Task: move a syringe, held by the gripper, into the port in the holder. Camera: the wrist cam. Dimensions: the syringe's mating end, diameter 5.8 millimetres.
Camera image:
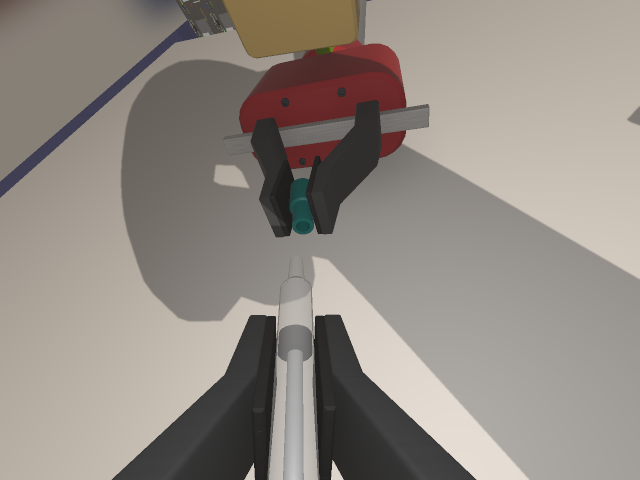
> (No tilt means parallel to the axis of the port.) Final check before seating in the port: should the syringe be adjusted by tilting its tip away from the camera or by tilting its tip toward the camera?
It should be adjusted by tilting its tip 5° toward the camera.

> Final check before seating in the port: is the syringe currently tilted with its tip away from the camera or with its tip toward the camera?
It is tilted with its tip 5° away from the camera.

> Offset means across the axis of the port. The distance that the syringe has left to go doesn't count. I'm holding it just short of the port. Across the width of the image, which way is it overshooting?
To the left.

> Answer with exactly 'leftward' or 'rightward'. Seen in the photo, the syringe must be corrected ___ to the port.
rightward

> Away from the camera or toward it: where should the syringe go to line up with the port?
Away from it

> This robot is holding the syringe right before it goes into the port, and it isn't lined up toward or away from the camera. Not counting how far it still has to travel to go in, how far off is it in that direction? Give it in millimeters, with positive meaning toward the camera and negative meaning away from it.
+3.0 mm

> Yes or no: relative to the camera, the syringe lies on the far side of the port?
No
